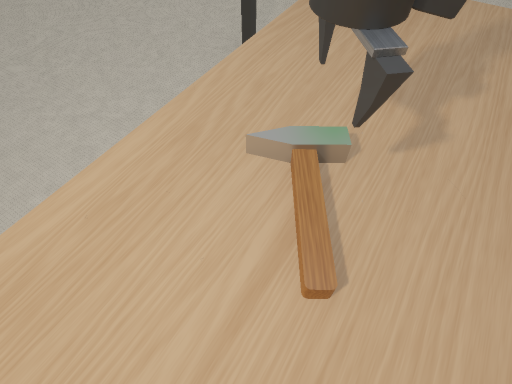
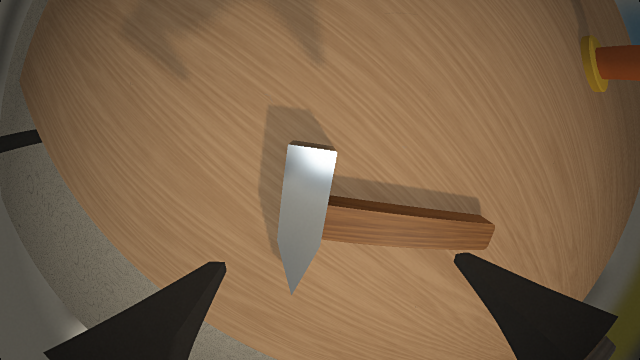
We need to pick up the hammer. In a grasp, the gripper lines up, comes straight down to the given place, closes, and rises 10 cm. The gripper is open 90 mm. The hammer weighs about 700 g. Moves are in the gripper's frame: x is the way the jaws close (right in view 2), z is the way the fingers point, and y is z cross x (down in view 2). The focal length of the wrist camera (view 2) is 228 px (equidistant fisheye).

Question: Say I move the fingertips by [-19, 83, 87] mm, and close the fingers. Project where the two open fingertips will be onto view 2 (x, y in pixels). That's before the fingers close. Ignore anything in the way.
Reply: [258, 282] and [360, 282]

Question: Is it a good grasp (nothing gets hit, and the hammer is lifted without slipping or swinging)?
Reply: No.
